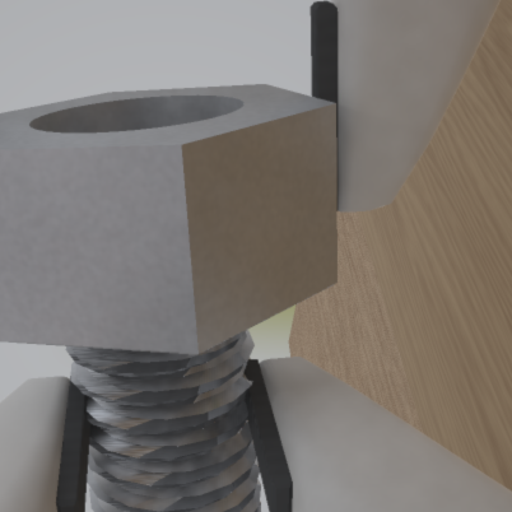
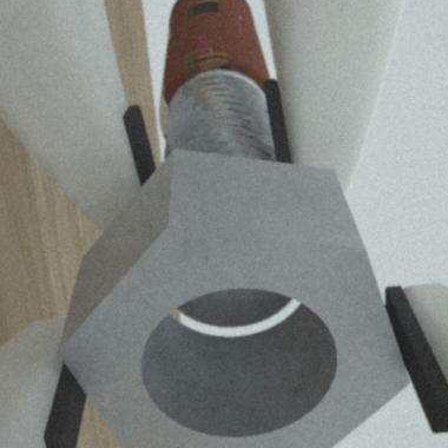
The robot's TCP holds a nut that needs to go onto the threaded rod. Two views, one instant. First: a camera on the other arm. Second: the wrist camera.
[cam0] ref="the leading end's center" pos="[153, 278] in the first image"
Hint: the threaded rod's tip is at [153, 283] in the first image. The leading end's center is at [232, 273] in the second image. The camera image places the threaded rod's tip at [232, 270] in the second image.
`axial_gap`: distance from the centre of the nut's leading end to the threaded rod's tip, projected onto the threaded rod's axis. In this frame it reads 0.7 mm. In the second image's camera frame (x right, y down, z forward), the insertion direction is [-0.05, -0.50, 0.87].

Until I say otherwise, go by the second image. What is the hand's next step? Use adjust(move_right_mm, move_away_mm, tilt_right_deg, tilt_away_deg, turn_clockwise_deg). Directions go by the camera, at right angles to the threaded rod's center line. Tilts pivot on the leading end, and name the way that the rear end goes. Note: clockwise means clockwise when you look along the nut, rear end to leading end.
adjust(0.1, 0.0, 0, 0, 0)
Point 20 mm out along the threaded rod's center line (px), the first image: [136, 121]
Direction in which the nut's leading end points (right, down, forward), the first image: [0.09, 0.93, 0.36]
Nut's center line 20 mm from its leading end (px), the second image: [239, 365]
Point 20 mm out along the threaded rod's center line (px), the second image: [240, 362]
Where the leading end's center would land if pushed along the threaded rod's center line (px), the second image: [232, 270]
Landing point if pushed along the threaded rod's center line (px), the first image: [154, 283]
